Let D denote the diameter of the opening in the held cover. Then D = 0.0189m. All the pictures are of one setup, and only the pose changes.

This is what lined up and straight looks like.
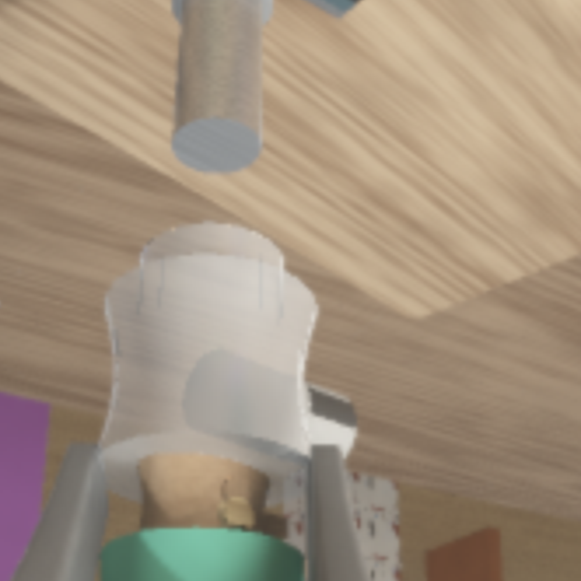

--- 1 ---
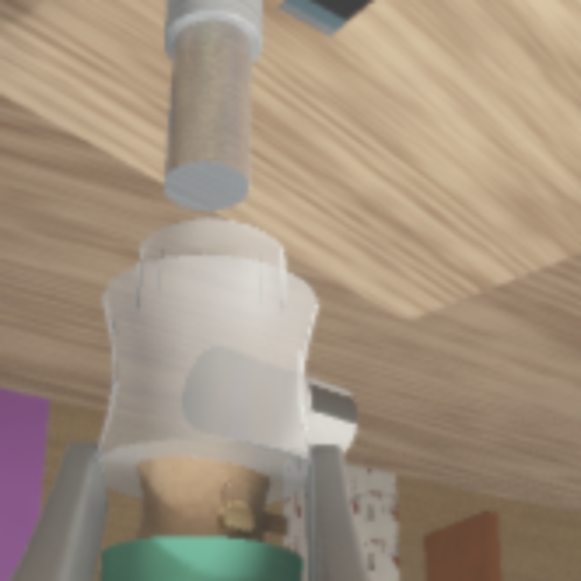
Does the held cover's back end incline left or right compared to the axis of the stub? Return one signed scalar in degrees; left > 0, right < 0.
0

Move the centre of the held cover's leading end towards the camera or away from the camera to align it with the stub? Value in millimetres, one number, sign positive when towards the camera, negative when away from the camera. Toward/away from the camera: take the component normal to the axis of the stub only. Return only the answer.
-16.8

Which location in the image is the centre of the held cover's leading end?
[212, 255]

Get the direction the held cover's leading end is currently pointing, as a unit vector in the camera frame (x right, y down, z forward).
[0.02, -0.93, 0.38]

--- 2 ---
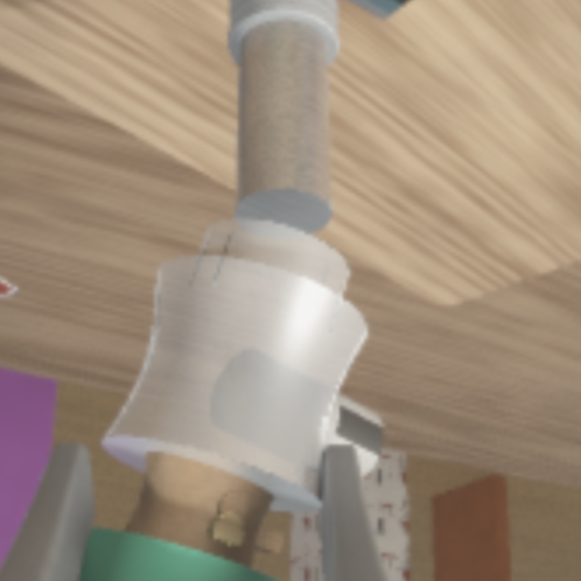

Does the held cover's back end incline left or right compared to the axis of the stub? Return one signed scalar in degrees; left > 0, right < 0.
15

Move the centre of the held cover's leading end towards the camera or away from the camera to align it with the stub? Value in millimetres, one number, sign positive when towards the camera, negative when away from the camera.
-2.7

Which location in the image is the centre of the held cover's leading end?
[277, 254]

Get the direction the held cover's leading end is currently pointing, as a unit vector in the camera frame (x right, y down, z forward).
[0.27, -0.92, 0.28]

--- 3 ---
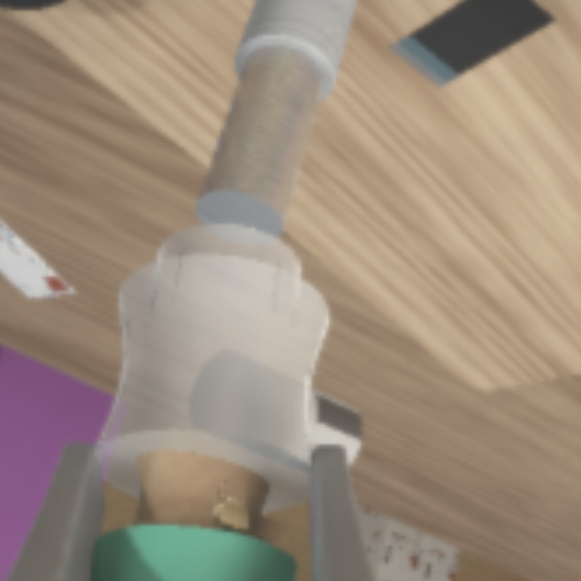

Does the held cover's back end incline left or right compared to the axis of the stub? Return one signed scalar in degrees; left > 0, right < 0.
-9

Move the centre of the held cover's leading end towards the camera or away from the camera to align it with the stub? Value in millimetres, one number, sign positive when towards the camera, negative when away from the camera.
-8.0

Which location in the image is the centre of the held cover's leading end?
[229, 263]

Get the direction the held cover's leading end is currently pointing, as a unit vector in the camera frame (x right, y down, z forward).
[0.09, -0.90, 0.44]

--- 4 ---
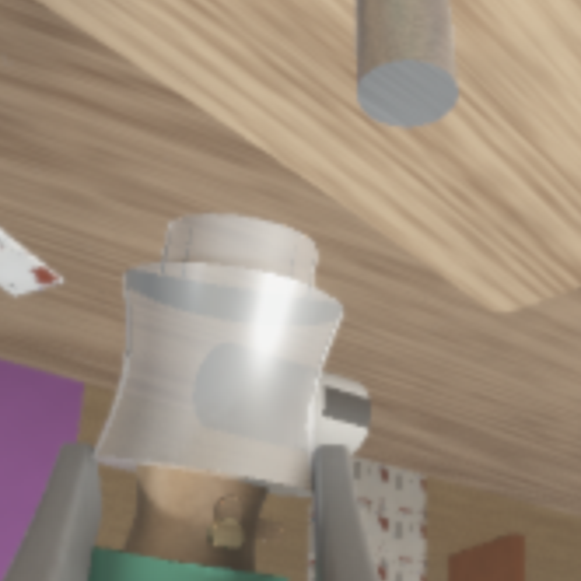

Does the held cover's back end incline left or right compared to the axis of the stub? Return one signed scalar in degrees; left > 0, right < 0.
7

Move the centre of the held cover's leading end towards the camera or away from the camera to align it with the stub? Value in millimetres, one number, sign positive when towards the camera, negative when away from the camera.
12.8

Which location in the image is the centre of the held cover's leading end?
[242, 239]

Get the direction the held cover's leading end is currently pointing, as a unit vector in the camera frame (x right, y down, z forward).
[0.16, -0.97, 0.16]

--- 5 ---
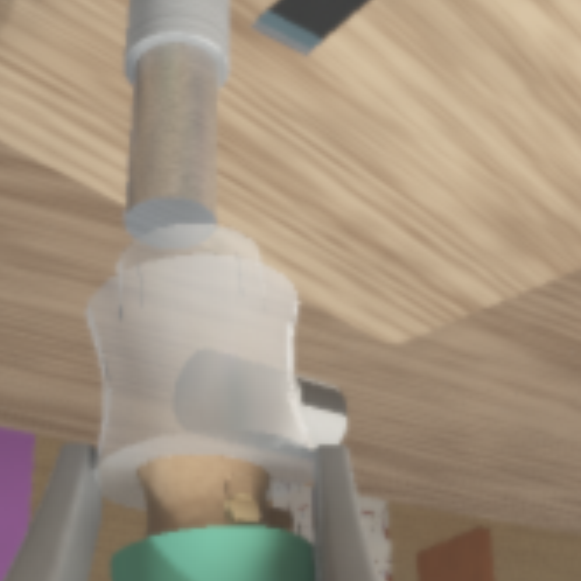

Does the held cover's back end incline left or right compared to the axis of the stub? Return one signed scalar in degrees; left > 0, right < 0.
-4

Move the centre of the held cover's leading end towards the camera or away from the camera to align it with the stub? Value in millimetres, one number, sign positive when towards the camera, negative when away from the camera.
-4.1

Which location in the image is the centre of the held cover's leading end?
[189, 262]

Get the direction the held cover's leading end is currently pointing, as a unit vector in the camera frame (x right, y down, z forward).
[-0.09, -0.90, 0.43]

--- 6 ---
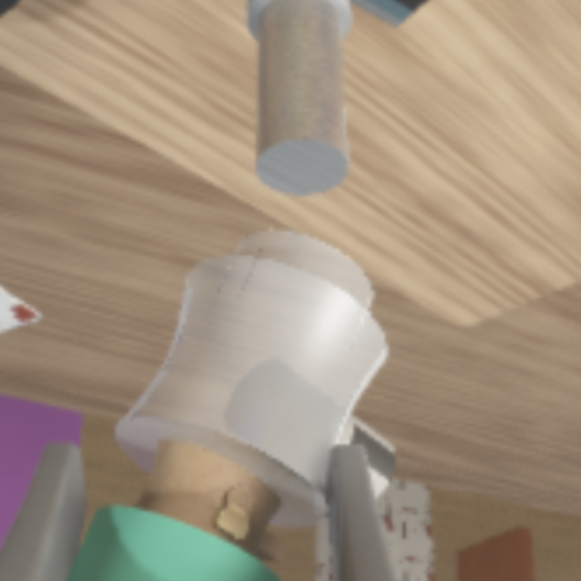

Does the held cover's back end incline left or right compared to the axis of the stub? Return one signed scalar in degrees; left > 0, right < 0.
20

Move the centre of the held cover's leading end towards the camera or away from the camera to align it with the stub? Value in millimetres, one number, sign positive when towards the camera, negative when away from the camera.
2.2

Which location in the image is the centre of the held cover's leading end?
[304, 274]

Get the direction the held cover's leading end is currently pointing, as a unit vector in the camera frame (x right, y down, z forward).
[0.36, -0.84, 0.40]

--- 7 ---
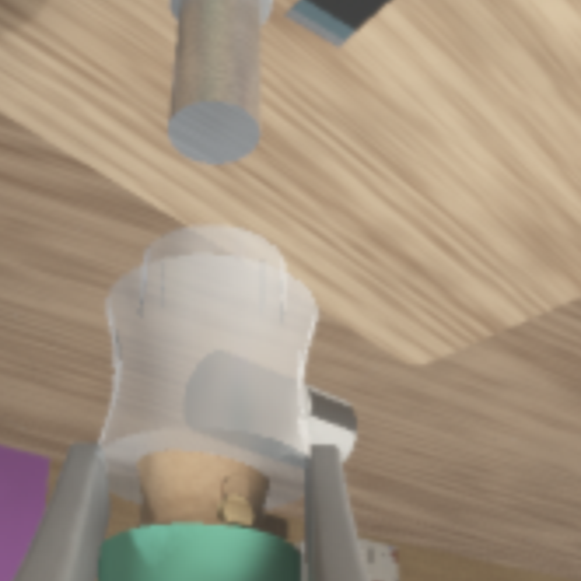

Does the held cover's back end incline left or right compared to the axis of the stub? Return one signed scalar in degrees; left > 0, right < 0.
0

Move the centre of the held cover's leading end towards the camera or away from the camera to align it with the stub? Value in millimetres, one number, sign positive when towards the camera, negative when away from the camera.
7.9

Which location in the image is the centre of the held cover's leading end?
[213, 265]

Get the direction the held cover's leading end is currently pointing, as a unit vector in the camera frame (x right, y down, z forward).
[0.02, -0.89, 0.46]
